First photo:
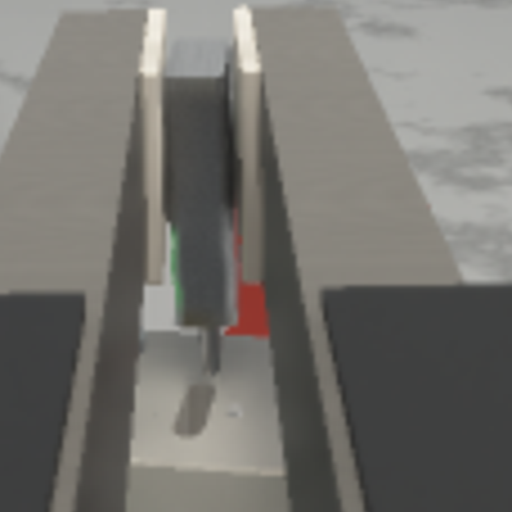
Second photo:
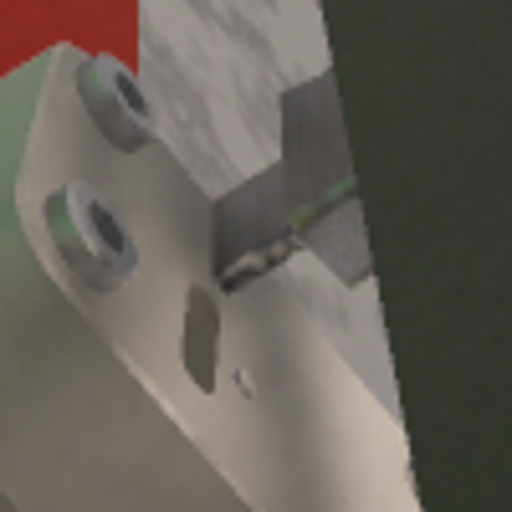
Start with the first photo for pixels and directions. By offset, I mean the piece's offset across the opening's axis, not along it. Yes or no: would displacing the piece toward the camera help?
Yes
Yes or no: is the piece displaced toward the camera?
No
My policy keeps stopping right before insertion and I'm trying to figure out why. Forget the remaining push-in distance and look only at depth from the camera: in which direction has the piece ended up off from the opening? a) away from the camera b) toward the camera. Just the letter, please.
a
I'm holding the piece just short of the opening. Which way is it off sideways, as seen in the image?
Right.
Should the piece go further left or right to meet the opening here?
left
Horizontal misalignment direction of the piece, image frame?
right
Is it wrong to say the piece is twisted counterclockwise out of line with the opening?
No
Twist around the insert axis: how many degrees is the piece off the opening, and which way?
6°, counterclockwise
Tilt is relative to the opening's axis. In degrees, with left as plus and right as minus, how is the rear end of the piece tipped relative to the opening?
+2°
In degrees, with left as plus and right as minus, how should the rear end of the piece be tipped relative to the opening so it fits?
-2°
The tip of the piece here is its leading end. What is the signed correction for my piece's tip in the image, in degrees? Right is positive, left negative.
-2°
